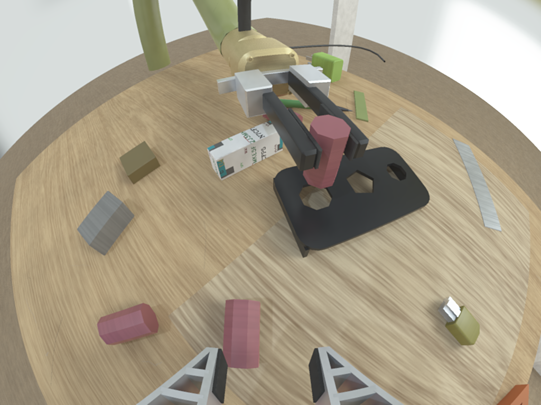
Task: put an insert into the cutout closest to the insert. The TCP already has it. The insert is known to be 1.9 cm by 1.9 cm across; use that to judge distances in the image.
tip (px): (319, 175)
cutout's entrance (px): (315, 195)
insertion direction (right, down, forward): [0.01, 0.55, 0.83]
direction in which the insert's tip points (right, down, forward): [0.01, 0.55, 0.84]
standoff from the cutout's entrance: 20 mm
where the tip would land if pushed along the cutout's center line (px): (314, 195)
